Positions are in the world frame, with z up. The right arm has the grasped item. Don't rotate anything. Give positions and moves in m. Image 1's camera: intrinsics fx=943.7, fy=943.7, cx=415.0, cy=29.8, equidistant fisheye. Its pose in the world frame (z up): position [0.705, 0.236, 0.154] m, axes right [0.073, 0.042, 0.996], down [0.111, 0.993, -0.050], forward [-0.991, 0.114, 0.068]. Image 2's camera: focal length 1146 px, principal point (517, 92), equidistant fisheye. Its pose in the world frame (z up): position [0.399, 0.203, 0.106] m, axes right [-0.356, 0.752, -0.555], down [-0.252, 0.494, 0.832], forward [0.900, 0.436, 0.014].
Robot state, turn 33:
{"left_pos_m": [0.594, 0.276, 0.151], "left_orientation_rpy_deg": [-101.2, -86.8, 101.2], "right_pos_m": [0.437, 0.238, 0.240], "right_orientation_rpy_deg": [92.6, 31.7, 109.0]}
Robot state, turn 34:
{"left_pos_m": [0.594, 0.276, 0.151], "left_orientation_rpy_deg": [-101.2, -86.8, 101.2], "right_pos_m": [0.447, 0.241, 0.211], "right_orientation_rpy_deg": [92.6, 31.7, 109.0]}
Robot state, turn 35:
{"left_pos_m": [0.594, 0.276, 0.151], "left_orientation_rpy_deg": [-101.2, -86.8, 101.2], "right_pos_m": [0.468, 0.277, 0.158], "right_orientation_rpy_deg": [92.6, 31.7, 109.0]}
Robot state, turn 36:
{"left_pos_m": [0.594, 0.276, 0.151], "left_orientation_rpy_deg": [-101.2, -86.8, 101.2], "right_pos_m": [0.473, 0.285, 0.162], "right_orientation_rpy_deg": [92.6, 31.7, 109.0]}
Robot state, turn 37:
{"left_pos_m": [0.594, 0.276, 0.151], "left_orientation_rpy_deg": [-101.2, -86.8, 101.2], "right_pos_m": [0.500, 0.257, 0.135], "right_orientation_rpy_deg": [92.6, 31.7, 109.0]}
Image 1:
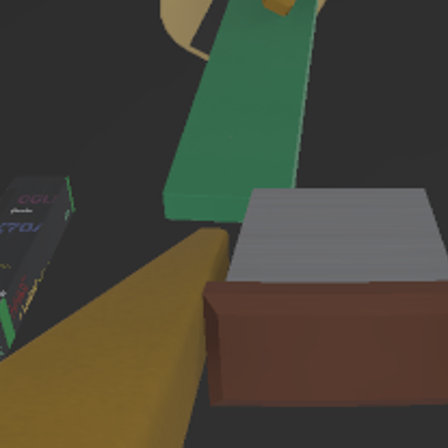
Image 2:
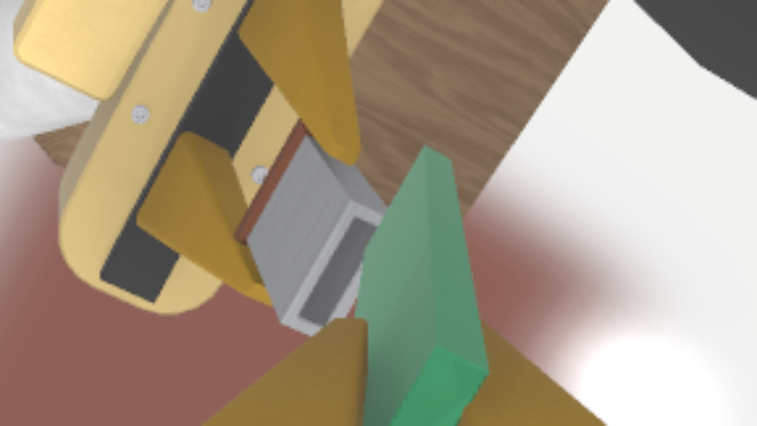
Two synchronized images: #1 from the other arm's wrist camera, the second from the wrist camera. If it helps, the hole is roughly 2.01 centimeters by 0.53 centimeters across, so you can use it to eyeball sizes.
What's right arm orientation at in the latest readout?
[92.6, 31.7, 109.0]
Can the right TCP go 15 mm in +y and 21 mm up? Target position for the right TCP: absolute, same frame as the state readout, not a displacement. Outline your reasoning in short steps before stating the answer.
Now at [0.500, 0.257, 0.135]
Move by [0.000, 0.015, 0.021]
x: 0.500 + 0.000 = 0.500
y: 0.257 + 0.015 = 0.272
z: 0.135 + 0.021 = 0.156
So: [0.500, 0.272, 0.156]
